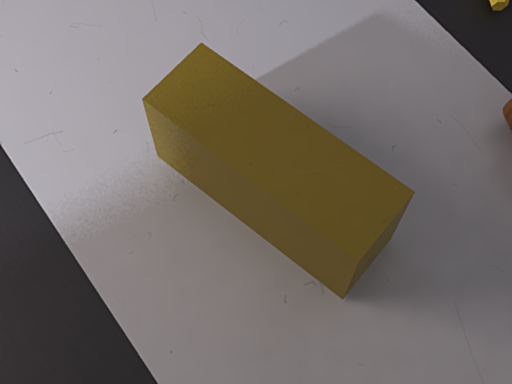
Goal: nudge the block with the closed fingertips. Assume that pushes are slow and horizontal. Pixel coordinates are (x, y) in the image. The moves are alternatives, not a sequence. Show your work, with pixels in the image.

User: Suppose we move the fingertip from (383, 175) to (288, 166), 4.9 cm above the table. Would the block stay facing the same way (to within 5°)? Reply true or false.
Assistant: Center of mass: (272, 172)
The line of the push goes through the center of mass.
The fingertip meets that side 56° from head-on, so it slides along it, and the force ends up left of the center of mass.
That turns it clockwise.
Answer: false

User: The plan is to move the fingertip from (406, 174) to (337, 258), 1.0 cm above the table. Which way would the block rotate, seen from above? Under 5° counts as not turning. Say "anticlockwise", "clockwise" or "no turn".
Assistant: Center of mass: (272, 172)
Looking along the push, its line passes 6.6 cm left of the center of mass.
Pushing on the left turns it clockwise.
Answer: clockwise

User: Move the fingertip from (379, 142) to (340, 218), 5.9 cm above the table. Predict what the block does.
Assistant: Center of mass: (272, 172)
Looking along the push, its line passes 5.5 cm left of the center of mass.
Pushing on the left turns it clockwise.
Answer: It slides, and turns clockwise by about 25° (seen from above).
